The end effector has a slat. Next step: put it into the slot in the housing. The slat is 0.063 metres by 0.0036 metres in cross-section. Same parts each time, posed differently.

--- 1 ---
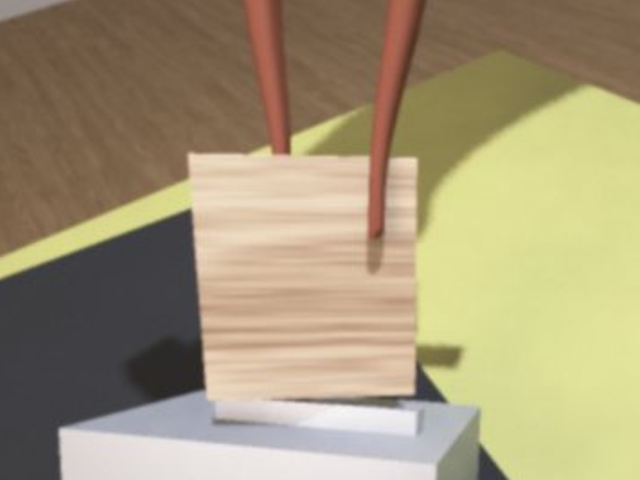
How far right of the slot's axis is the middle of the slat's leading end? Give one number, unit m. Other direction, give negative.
-0.0013
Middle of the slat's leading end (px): [313, 396]

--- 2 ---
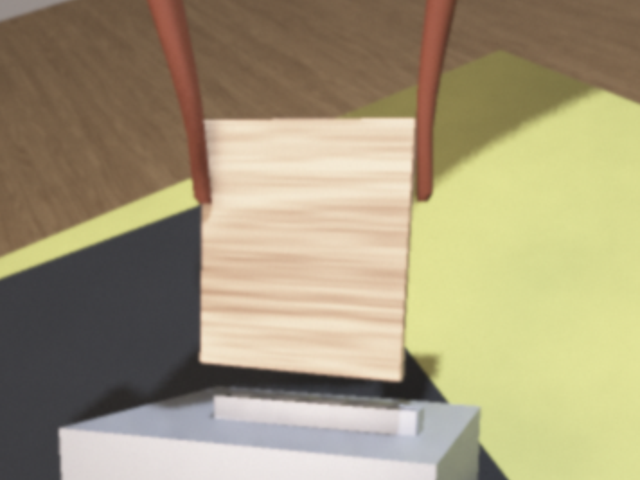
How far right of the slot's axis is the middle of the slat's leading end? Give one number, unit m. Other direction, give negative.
-0.0058
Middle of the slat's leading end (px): [298, 370]

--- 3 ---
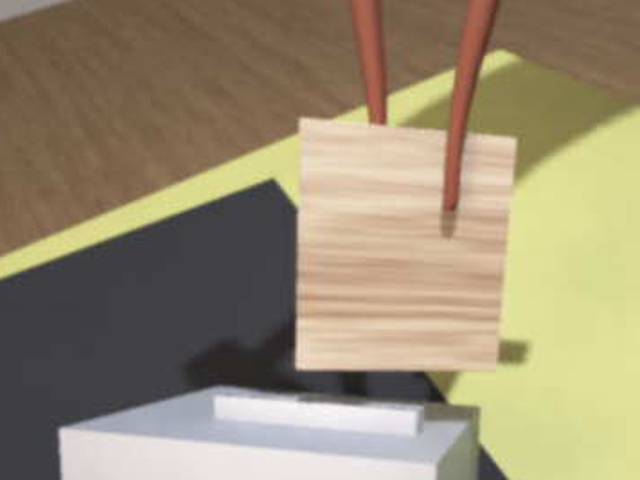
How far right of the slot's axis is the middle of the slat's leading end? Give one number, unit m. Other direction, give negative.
0.0256
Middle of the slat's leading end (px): [398, 369]

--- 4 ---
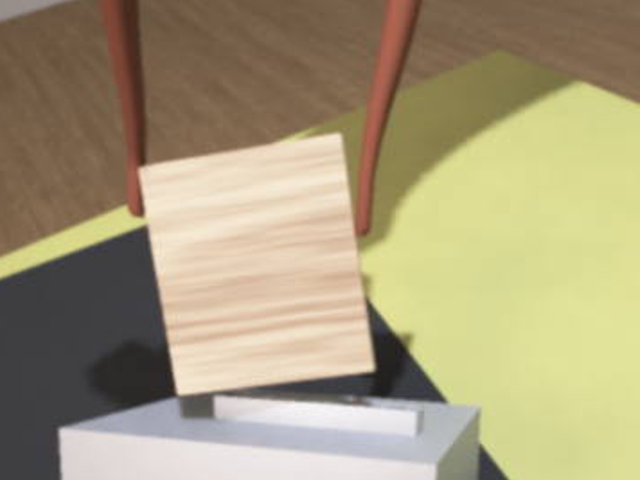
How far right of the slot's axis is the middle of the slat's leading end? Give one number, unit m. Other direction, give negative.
-0.0130
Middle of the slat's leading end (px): [275, 382]

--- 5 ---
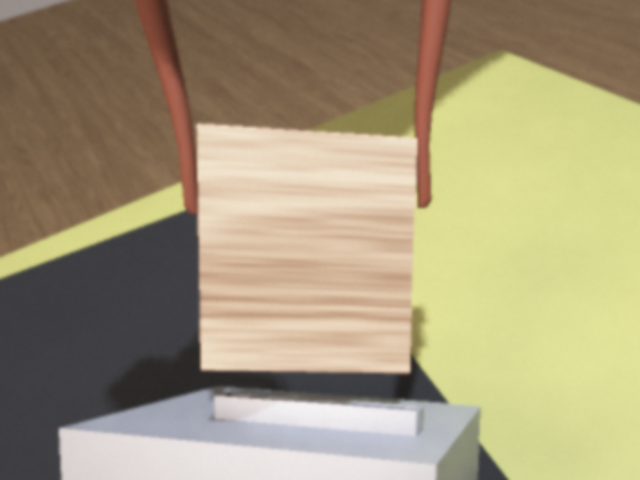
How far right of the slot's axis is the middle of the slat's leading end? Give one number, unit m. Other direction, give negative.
-0.0031
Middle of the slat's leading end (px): [307, 370]
